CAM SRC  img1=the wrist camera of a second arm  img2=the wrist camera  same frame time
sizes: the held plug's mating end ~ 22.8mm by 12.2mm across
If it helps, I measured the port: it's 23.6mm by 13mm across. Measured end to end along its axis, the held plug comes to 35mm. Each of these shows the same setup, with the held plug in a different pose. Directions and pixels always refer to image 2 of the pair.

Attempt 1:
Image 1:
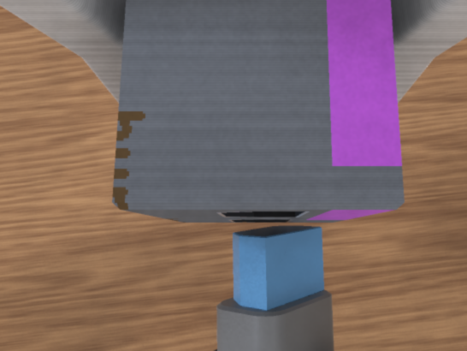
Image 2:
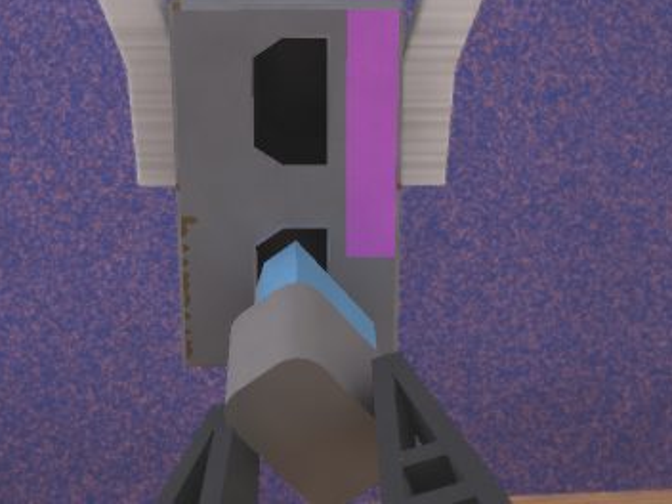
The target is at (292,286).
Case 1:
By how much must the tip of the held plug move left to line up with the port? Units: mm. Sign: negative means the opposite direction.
3
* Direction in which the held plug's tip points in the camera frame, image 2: [-0.03, -0.36, 0.93]

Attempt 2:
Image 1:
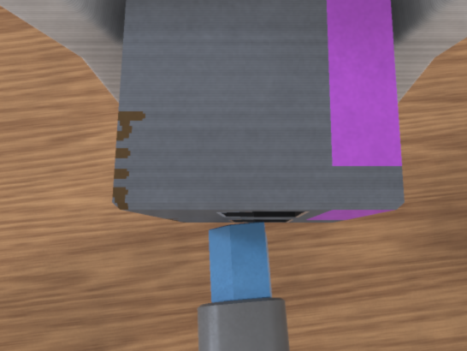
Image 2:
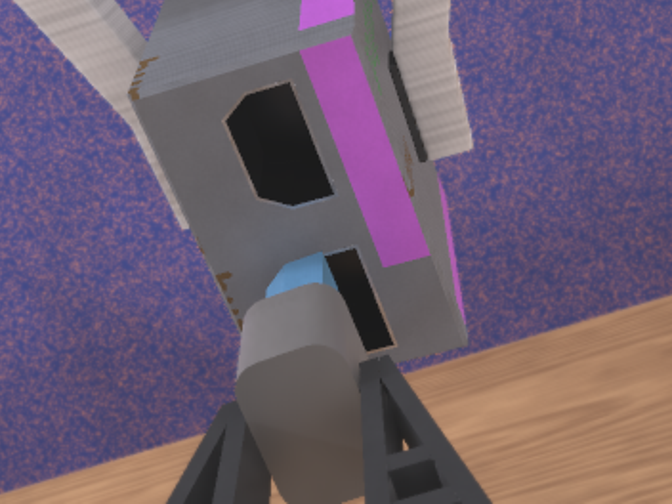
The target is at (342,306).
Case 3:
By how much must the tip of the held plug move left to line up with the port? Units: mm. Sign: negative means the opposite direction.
-5
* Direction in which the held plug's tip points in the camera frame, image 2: [0.00, -0.26, 0.97]

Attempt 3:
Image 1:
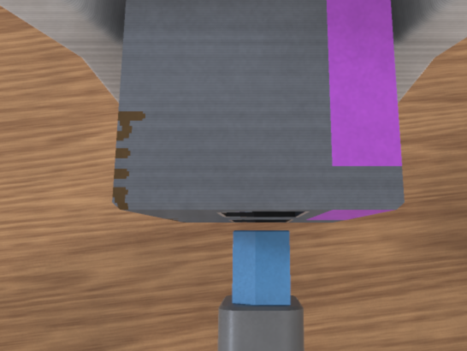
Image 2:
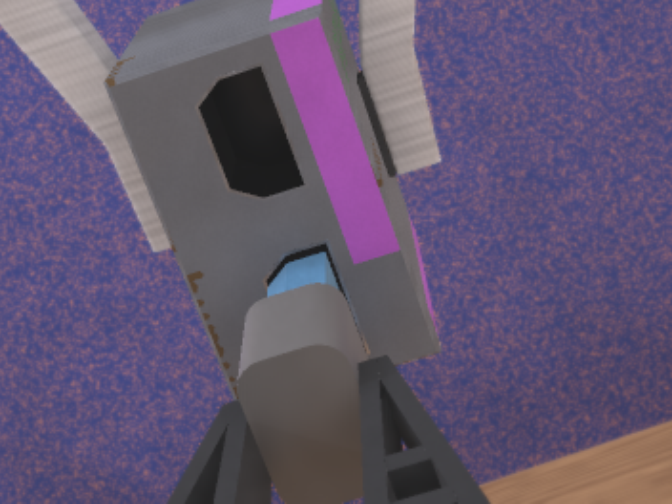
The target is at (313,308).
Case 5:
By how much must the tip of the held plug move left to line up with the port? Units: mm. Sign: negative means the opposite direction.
0
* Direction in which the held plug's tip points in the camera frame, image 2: [0.00, -0.26, 0.97]

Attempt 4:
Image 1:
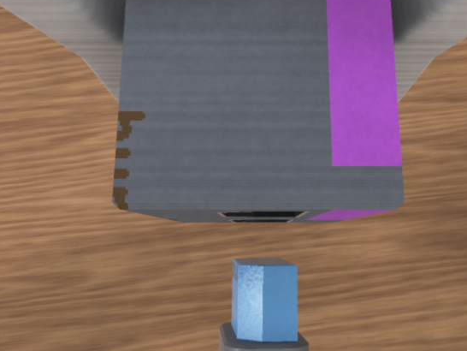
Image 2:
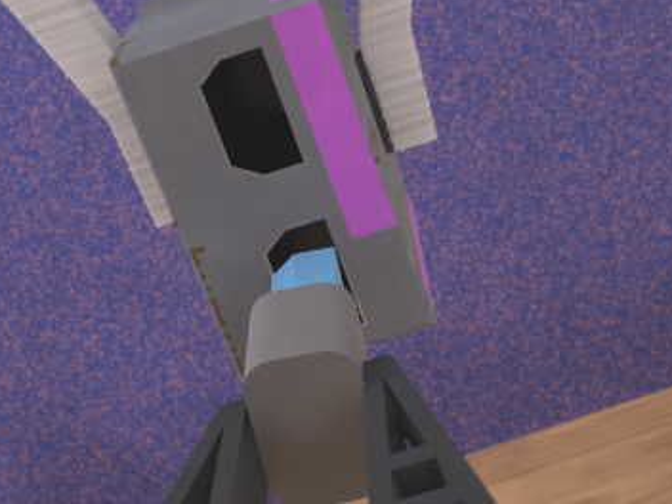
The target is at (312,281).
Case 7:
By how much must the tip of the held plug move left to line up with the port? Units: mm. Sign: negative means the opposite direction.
0
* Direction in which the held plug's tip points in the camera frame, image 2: [0.00, -0.31, 0.95]

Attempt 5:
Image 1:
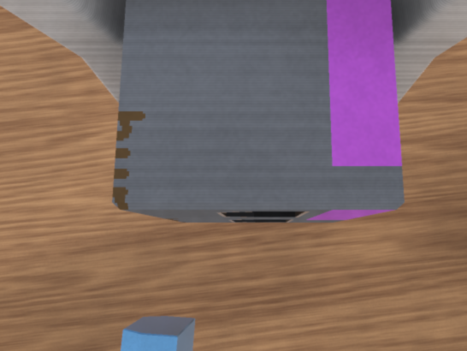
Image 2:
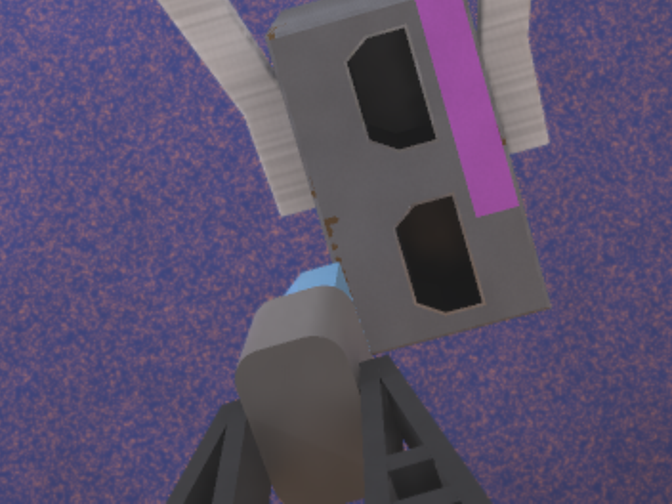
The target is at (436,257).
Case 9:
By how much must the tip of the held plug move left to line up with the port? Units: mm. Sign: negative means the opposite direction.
-22
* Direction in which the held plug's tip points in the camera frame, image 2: [0.09, -0.17, 0.98]
